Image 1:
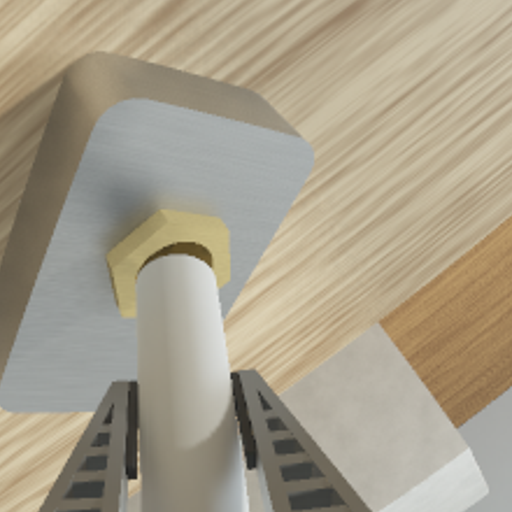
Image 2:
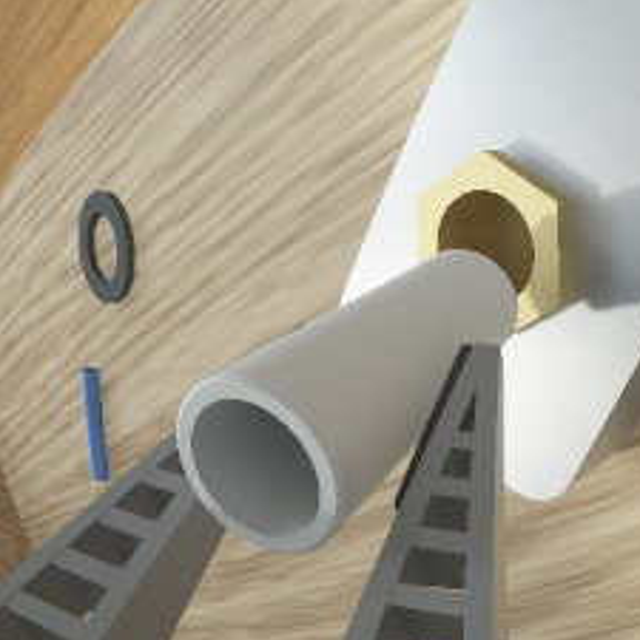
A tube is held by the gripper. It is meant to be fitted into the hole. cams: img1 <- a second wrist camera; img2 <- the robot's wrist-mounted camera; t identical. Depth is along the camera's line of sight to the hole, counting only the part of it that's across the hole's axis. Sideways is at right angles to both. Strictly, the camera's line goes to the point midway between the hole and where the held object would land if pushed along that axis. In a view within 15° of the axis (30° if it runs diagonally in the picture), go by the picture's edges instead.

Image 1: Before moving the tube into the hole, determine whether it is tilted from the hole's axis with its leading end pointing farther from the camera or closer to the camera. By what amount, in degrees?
Farther, 9.1°
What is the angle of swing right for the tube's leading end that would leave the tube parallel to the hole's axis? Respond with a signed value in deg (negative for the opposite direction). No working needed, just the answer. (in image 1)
-15.8
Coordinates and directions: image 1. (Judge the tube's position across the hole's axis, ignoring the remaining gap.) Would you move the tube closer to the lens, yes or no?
No
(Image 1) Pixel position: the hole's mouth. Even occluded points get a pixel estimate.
(174, 274)
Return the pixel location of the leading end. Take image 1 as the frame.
(175, 285)
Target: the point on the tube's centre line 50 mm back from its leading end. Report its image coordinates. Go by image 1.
(189, 441)
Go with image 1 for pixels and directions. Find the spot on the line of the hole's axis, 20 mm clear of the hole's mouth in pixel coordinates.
(201, 322)
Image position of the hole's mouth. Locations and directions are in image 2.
(483, 249)
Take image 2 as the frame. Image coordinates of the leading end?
(463, 304)
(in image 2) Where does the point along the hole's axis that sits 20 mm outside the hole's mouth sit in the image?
(421, 259)
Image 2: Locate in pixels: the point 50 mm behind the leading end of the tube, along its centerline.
(349, 394)
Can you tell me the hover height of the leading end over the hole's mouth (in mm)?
12.5 mm
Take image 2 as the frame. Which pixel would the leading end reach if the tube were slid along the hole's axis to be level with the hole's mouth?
(500, 294)
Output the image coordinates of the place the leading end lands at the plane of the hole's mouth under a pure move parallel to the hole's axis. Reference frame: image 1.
(159, 256)
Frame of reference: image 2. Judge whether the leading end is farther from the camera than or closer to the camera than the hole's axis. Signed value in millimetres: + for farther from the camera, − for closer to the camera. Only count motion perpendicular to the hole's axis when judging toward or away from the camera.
-1.3
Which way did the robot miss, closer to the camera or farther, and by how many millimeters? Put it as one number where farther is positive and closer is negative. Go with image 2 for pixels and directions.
-1.3 mm
